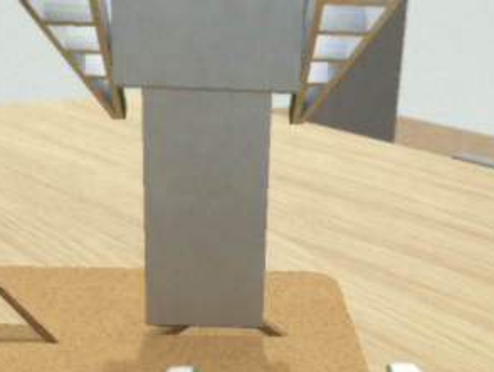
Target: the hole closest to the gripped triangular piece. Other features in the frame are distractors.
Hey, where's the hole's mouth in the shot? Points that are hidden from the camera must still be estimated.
(223, 320)

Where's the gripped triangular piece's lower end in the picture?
(204, 316)

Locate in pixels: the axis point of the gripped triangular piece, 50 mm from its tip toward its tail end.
(206, 164)

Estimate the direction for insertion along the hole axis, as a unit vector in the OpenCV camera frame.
[-0.04, 0.89, 0.46]

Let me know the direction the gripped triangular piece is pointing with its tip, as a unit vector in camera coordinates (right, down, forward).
[-0.04, 0.90, 0.43]

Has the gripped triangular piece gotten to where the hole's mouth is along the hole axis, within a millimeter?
Yes

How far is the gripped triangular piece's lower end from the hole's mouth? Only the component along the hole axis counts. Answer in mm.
1 mm

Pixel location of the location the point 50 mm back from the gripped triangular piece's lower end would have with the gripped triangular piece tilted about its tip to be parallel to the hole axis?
(205, 165)

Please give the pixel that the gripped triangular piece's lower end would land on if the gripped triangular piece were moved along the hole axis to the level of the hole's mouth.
(204, 318)

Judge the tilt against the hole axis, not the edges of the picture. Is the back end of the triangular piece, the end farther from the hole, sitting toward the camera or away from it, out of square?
Away from it

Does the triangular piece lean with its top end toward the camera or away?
away

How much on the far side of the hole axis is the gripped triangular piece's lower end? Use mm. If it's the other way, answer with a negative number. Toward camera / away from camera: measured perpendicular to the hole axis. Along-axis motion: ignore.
+1

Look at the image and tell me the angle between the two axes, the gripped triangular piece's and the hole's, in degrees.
2 deg
